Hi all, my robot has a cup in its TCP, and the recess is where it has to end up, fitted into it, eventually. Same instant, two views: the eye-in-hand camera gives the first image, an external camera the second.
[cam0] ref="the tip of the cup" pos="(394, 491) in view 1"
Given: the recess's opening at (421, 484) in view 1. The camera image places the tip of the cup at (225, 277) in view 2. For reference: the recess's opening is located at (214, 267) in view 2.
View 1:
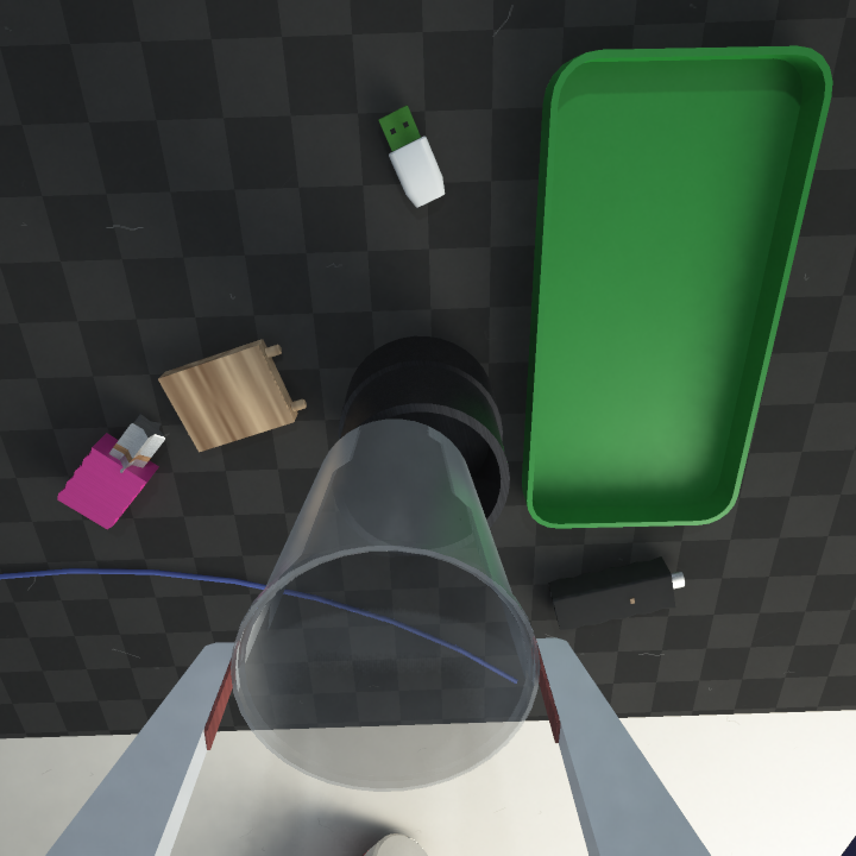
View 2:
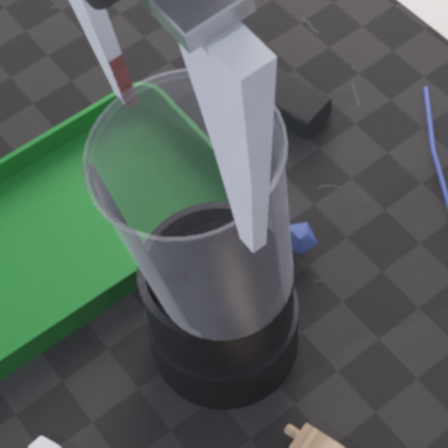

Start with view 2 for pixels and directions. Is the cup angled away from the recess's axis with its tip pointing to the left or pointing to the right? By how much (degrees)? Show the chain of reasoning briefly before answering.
Tip at (225, 277)
50 mm back along its center line: (204, 214)
If it were straight, that would be at (216, 208)
The difference has a component of 12.3 px to the left
At about 2.81 px/mm, that's 12.3 / 2.81 = 4.4 mm
Its tail end leans asin(4.4 / 50) = 5° that way, so its tip points to the right
Final answer: Right, 5 degrees
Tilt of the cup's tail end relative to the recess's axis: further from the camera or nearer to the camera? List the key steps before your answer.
If it were straight, the cup would be seen about 29° from end-on
It's seen about 28° from end-on
Its tail end leans 29 - 28 = 1° nearer to the camera, so its tip points further from the camera
Final answer: Nearer
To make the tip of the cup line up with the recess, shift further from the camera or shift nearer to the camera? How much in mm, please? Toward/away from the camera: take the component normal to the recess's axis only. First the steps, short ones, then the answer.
View 2: tip at (225, 277), recess at (214, 267)
View 1: tip at (394, 491), recess at (421, 484)
Let g be the gap along the axis, d the offset away from view 2's camera, and s the offset to the right in view 2
s ≈ 3.7 mm
In view 2 it looks -4.5 mm out along the axis: 0.5 g + 0.87 d - 0.01 s = -4.5
In view 1 it looks -9.3 mm across the axis (right is positive): 0.88 d - 0.48 s = -9.3
Solving: g = 6.0 mm, d = -8.6 mm
Final answer: Further, 8.6 mm
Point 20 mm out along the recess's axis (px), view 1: (421, 515)
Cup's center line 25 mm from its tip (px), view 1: (393, 526)
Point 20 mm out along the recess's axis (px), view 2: (211, 242)
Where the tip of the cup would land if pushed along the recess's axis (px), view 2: (226, 284)
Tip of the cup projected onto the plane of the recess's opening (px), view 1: (395, 482)
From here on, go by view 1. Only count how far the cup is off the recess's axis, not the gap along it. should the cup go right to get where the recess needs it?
yes
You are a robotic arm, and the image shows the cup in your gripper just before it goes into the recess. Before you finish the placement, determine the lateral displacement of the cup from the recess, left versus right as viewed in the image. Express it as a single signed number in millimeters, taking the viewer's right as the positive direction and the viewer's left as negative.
-9.3 mm
